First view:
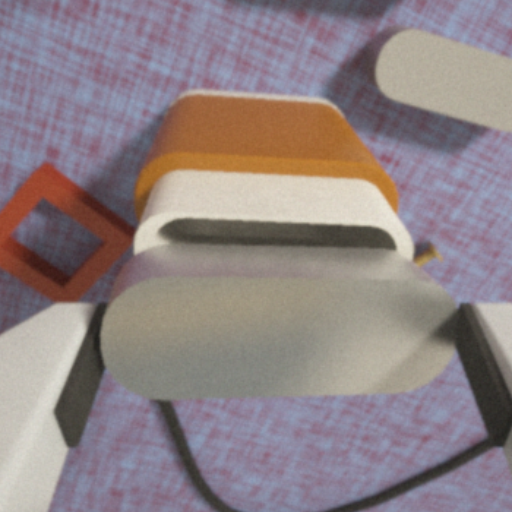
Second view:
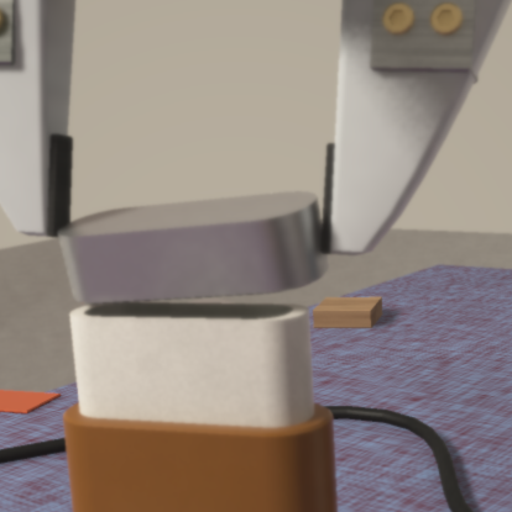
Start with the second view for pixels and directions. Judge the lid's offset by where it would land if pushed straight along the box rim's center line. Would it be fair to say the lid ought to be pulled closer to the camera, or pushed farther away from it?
pulled
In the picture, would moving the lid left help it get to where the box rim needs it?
Yes
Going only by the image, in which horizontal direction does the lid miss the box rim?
Rightward
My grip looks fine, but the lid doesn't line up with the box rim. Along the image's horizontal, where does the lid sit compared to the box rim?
To the right of it.
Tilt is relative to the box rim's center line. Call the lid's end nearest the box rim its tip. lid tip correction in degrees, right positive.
-7
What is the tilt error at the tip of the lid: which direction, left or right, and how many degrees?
Right, 7°
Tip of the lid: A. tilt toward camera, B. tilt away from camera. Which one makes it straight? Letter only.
A
